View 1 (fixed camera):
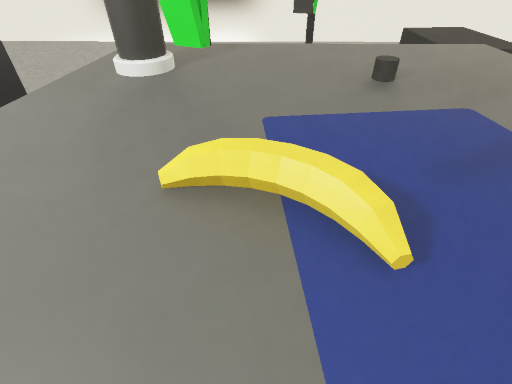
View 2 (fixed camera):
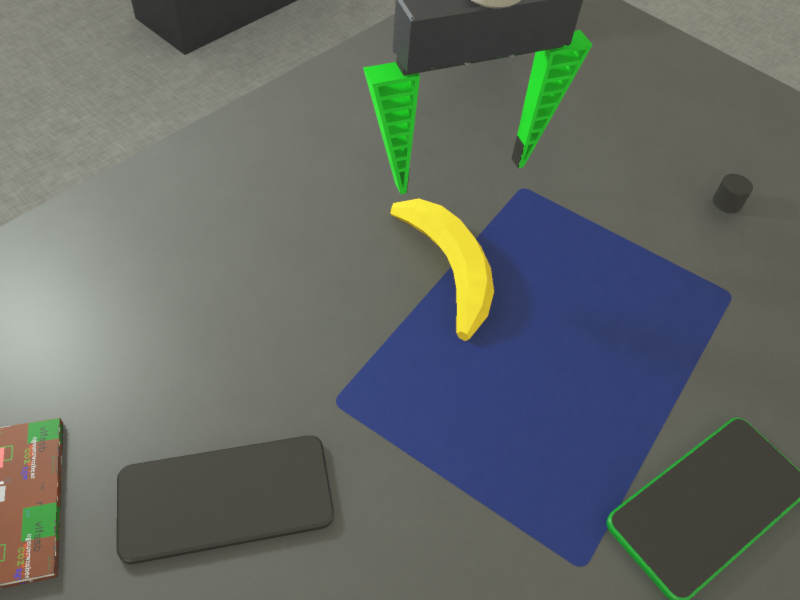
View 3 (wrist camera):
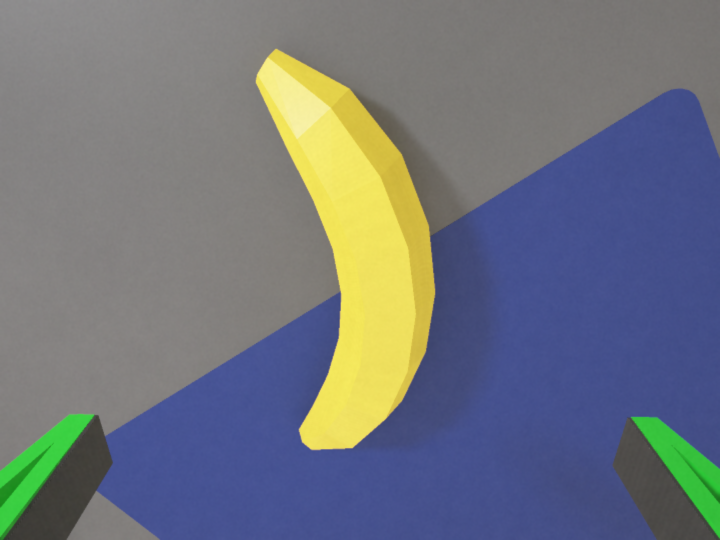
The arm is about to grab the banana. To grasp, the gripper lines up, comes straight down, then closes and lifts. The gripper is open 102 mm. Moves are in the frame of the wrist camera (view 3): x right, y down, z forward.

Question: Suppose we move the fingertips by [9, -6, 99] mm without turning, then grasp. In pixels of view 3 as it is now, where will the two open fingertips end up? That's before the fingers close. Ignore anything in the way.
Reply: [258, 336] and [506, 337]

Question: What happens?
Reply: It's held firmly, and lifts cleanly.

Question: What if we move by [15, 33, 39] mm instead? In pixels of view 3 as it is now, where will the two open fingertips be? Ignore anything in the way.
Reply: [235, 504] and [596, 507]

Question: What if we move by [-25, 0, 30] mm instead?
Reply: [73, 398] and [462, 400]
